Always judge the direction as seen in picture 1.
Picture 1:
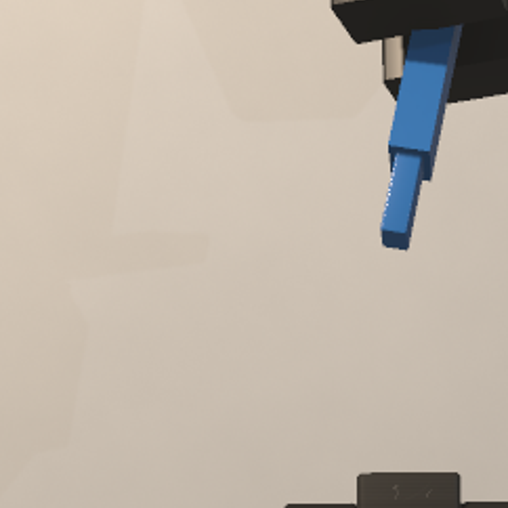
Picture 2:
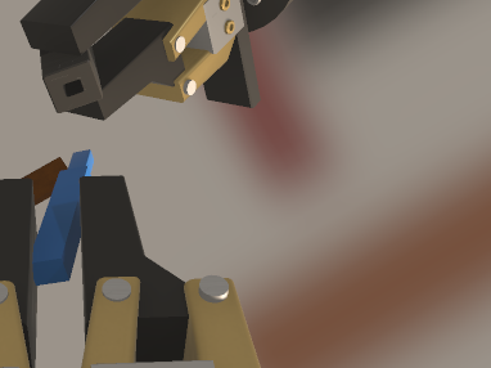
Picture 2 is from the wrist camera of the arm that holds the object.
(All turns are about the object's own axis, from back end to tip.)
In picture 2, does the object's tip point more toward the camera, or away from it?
Away
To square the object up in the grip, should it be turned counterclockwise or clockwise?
Counterclockwise
